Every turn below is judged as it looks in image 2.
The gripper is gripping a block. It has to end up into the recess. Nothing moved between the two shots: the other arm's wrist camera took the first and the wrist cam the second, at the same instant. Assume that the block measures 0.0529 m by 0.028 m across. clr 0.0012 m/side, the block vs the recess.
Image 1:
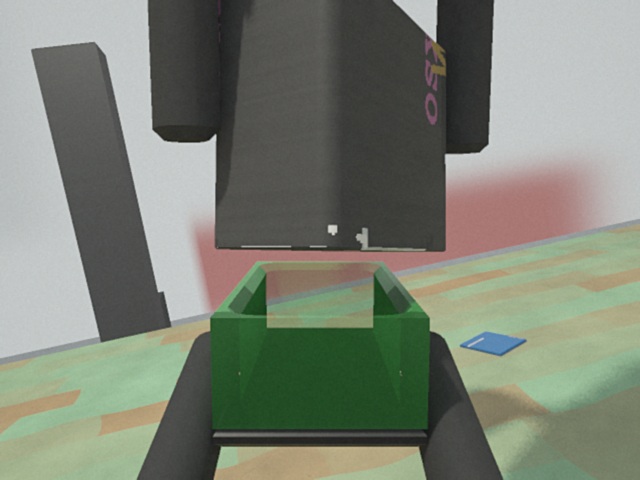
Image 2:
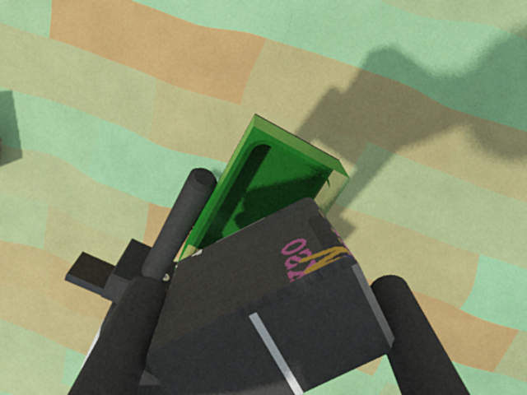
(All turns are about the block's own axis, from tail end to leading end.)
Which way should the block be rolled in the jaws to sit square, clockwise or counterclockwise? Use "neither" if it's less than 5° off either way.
Clockwise
